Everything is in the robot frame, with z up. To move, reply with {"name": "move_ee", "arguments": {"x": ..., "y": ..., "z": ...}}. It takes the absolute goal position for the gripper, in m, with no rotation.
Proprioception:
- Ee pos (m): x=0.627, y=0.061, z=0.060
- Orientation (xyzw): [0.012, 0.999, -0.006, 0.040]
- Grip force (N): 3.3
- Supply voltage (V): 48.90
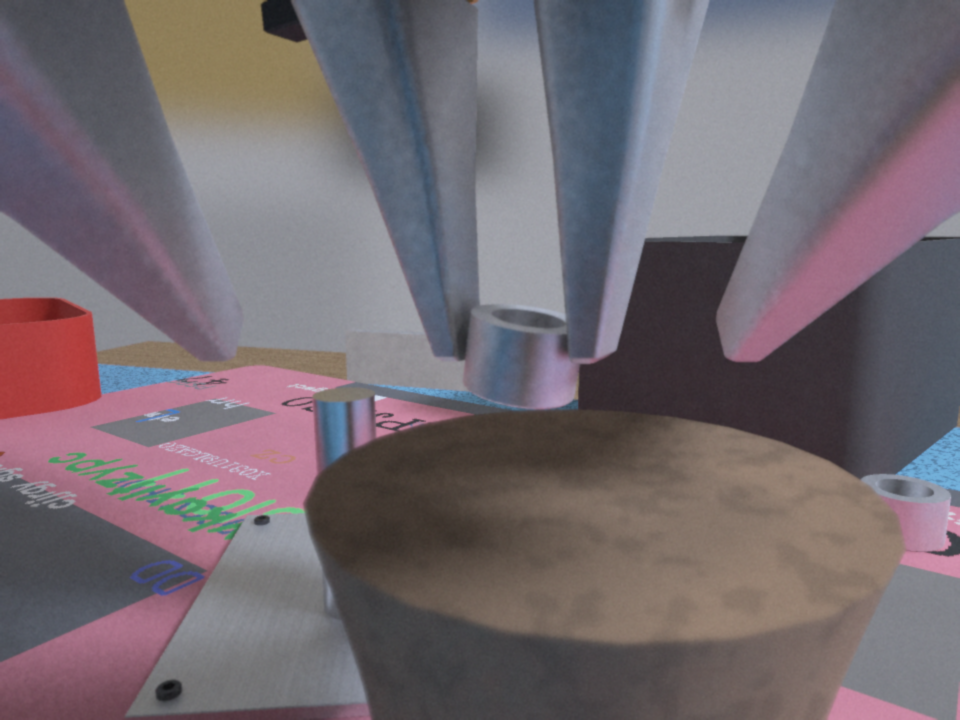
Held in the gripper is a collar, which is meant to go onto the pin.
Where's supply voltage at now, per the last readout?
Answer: 48.90 V
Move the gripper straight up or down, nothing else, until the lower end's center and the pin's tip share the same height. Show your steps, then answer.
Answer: Now at x=0.627, y=0.061, z=0.060
Move by x=0.000, y=0.000, z=-0.004
x: 0.627 + 0.000 = 0.627
y: 0.061 + 0.000 = 0.061
z: 0.060 - 0.004 = 0.056
=> {"name": "move_ee", "arguments": {"x": 0.627, "y": 0.061, "z": 0.056}}
